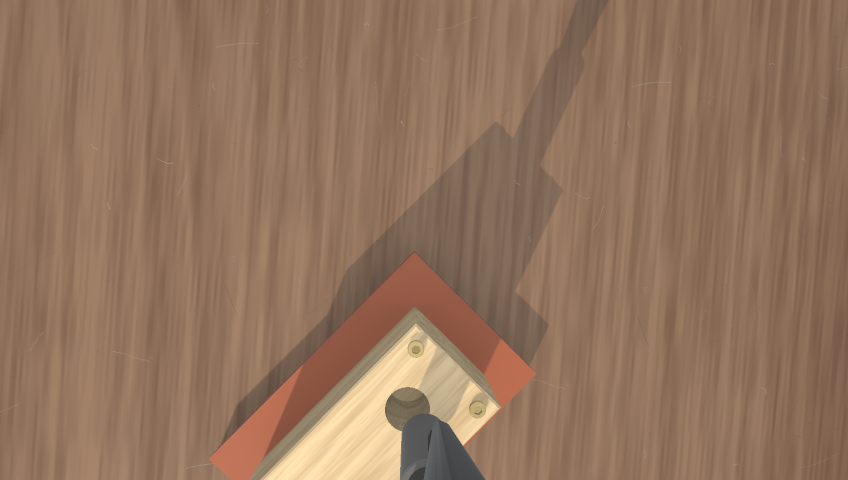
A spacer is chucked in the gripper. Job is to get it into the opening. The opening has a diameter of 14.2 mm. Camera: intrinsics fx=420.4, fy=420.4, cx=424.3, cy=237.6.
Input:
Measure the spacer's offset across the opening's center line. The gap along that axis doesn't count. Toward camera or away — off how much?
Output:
6.5 mm away from the camera.
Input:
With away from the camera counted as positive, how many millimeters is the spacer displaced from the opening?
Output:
6.5 mm
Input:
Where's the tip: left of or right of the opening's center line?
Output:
right
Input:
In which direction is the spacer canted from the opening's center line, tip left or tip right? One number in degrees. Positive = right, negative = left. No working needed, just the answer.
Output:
0
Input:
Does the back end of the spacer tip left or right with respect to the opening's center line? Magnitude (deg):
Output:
0°
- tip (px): [424, 435]
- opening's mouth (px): [407, 409]
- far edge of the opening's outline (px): [408, 431]
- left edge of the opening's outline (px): [384, 410]
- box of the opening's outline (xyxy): [385, 387, 429, 431]
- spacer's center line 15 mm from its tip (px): [426, 463]
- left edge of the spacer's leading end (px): [401, 437]
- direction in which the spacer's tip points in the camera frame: [-0.04, -0.02, 1.00]
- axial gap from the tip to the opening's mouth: 4.3 mm
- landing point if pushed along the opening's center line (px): [423, 429]
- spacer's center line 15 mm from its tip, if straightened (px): [426, 463]
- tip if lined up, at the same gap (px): [407, 415]
